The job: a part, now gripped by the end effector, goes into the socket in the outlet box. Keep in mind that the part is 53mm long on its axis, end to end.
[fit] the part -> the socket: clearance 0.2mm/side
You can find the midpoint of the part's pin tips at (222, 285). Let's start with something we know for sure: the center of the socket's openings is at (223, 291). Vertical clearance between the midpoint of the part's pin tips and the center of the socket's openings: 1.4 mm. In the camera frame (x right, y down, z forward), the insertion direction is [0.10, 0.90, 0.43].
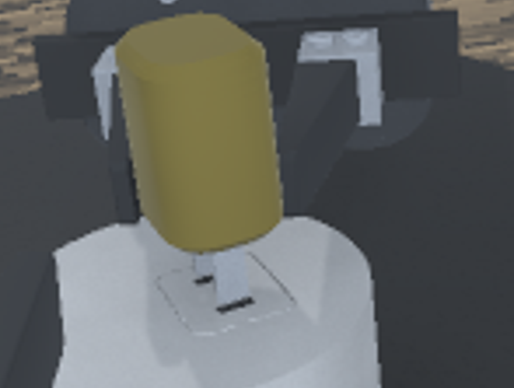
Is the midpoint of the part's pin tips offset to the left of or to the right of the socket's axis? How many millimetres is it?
left, 0.2 mm

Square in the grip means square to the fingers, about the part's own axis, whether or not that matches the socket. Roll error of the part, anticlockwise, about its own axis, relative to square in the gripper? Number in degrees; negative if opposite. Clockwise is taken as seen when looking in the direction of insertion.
29.1

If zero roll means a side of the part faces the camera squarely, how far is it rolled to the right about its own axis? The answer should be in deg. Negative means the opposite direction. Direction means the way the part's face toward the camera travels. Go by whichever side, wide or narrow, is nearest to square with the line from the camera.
16.8

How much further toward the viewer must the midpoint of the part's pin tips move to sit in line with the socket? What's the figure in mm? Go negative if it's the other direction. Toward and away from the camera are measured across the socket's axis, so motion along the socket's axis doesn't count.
0.0

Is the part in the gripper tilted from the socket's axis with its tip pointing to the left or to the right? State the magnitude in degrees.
right, 0.1°

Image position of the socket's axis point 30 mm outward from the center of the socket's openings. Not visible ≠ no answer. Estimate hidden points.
(204, 156)

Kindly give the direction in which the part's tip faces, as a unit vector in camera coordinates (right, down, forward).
[0.10, 0.89, 0.44]

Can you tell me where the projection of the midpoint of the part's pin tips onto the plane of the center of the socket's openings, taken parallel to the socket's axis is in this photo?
(223, 291)

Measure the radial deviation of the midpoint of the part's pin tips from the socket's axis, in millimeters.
0.2 mm
